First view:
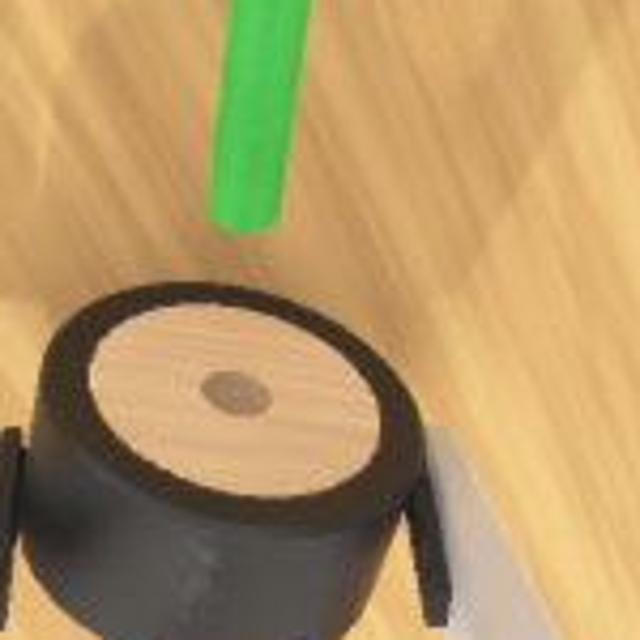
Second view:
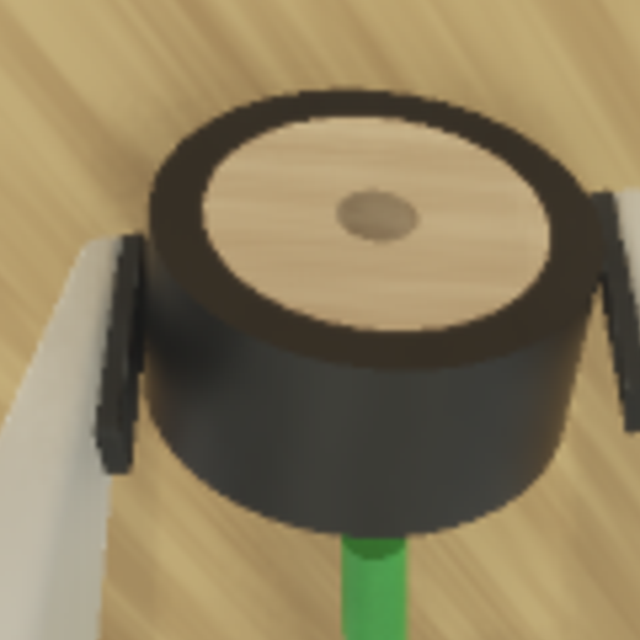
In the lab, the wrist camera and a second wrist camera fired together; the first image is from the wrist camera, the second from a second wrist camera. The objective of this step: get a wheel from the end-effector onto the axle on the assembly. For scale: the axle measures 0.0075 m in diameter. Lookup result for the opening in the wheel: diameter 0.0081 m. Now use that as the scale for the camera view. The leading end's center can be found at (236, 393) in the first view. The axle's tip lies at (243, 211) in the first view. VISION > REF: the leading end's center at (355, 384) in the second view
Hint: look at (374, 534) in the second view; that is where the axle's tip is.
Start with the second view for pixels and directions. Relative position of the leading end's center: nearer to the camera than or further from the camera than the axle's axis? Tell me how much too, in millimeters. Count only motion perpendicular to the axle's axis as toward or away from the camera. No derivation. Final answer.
Nearer, 0.4 mm
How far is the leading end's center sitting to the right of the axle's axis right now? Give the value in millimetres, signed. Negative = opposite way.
-1.8
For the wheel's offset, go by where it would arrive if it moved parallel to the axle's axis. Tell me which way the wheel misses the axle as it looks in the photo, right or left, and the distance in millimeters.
Left, 1.8 millimeters
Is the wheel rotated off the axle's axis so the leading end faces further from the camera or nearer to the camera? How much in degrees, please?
0 deg
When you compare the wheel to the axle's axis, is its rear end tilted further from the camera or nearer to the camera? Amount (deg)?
0 deg
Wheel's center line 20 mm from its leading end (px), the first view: (200, 521)
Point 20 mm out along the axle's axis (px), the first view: (222, 368)
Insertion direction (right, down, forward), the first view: [0.08, -0.76, -0.64]
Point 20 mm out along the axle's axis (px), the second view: (373, 403)
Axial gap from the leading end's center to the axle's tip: 23.1 mm
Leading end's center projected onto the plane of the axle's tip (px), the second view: (357, 537)
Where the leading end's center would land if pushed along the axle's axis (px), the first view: (261, 215)
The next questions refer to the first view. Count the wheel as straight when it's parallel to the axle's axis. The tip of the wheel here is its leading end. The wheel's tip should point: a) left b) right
a
